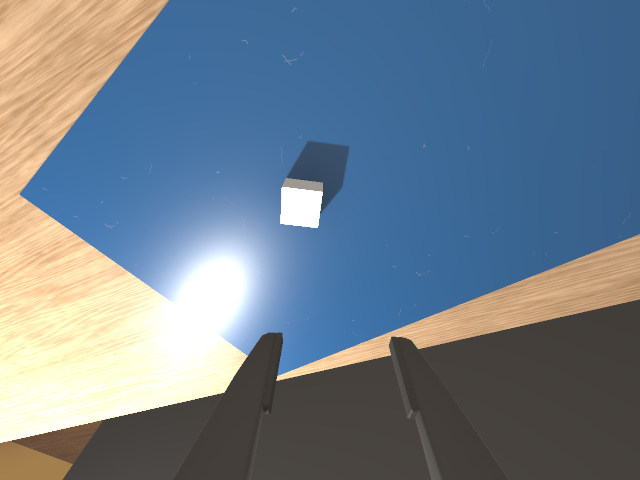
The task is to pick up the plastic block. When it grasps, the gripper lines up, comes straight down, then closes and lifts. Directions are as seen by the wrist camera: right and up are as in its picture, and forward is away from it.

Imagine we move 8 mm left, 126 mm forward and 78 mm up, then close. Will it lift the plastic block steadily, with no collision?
No.
